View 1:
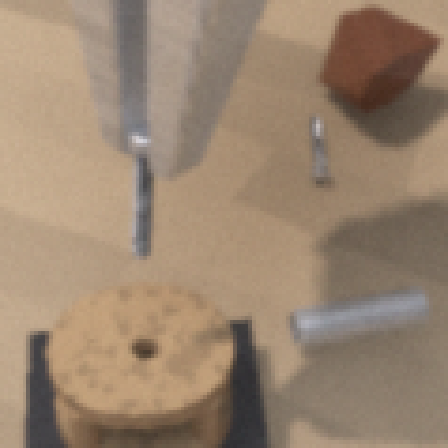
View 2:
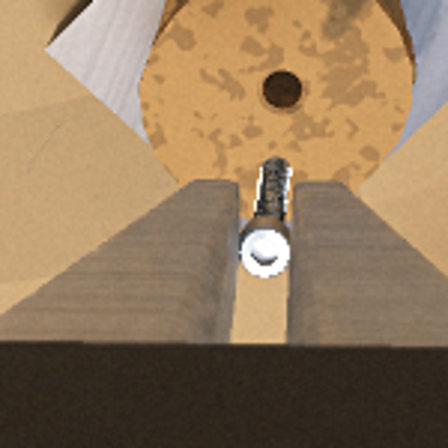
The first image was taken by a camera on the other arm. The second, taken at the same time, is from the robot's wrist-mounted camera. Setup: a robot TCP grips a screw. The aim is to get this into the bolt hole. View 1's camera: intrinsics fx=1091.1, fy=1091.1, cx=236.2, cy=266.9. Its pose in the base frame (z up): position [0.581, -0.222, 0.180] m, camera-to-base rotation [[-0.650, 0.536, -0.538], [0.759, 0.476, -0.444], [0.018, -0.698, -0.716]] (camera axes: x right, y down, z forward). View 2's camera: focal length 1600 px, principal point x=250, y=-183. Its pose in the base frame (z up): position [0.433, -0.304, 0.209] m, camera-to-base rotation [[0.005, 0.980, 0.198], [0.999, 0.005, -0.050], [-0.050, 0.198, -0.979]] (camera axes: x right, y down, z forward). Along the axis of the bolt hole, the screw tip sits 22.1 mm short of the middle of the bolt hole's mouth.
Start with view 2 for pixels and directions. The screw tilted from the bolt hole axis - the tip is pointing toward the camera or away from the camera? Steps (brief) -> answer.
Tip at x=276, y=170
20 mm back along its center line: x=266, y=241
If it were straight, that would be at x=268, y=265
The difference has a component of 22.4 px toward the camera
At about 10.64 px/mm, that's 22.4 / 10.64 = 2.1 mm
Its rear end leans asin(2.1 / 20) = 6° that way, so its tip points away from the camera
Final answer: away

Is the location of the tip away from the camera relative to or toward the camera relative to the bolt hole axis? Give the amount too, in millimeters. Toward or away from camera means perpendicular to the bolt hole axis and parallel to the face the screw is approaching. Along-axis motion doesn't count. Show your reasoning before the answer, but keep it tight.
View 2: tip at x=276, y=170, bolt hole at x=282, y=91
View 1: tip at x=141, y=253, bolt hole at x=145, y=346
Let g be the gap along the axis, d the offset away from view 2's camera, and s the offset to the right in view 2
s ≈ 0.1 mm
In view 2 it looks 7.7 mm out along the axis: 0.36 g + 0.93 d = 7.7
In view 1 it looks 14.4 mm out along the axis: 0.65 g - 0.48 d - 0.6 s = 14.4
Solving: g = 22.1 mm, d = -0.3 mm
Final answer: toward, 0.3 mm

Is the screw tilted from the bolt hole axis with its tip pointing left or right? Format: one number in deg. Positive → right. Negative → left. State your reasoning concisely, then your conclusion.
Tip at x=276, y=170
20 mm back along its center line: x=266, y=241
If it were straight, that would be at x=268, y=265
The difference has a component of 3.9 px left
At about 11.51 px/mm, that's 3.9 / 11.51 = 0.3 mm
Its rear end leans asin(0.3 / 20) = 1° that way, so its tip points right
Final answer: 1
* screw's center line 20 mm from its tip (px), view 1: x=144, y=146
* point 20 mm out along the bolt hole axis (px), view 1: x=140, y=263
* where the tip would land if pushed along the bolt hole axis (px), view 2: x=283, y=88
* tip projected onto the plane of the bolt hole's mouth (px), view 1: x=147, y=345
